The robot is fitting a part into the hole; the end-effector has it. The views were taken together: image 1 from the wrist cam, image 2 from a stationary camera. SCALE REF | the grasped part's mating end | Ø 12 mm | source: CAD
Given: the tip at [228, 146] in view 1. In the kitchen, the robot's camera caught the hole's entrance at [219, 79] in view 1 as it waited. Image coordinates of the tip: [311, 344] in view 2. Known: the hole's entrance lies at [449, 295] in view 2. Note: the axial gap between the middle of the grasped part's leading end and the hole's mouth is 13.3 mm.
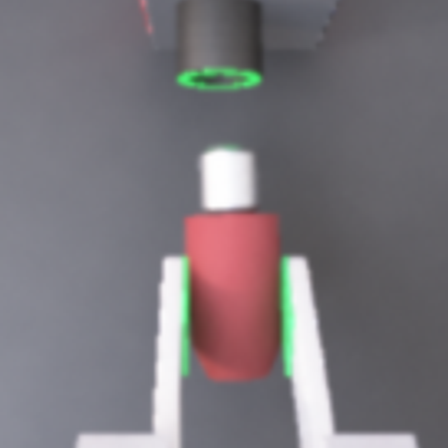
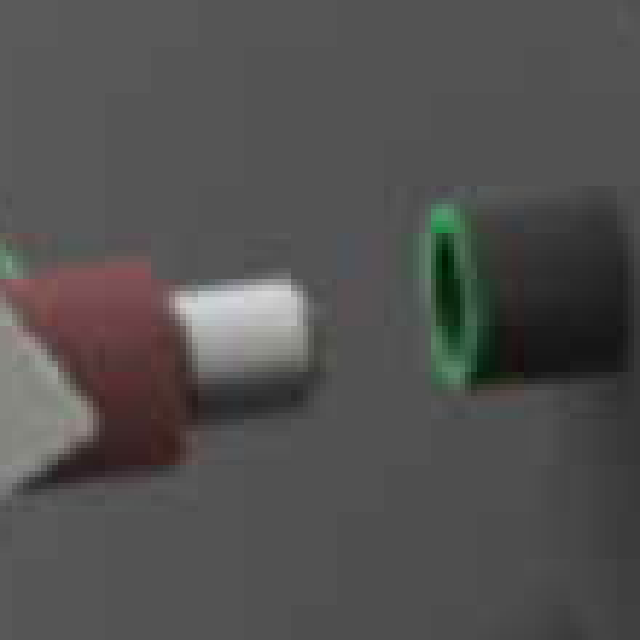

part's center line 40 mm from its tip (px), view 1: [237, 344]
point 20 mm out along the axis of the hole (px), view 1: [219, 178]
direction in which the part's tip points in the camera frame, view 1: [-0.04, -1.00, 0.03]
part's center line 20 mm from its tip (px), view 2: [95, 374]
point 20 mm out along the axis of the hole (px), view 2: [234, 314]
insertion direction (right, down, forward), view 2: [0.97, -0.09, 0.21]
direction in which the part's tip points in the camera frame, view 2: [0.96, -0.14, 0.23]
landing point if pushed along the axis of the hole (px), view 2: [453, 331]
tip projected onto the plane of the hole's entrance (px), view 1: [228, 82]
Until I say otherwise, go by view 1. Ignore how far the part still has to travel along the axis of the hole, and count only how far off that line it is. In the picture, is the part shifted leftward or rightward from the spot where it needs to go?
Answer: It's shifted rightward.
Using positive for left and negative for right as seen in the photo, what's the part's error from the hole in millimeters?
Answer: -1.9 mm
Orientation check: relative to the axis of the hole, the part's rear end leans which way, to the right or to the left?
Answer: right
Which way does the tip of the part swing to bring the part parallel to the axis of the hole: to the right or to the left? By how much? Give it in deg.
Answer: right, 2°
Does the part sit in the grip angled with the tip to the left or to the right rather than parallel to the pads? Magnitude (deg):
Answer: left, 2°
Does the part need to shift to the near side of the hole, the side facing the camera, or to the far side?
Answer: near
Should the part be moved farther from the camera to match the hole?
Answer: No
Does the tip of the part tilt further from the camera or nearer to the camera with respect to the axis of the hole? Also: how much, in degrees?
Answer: nearer, 2°
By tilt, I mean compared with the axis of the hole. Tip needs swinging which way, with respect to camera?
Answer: Away from the camera.
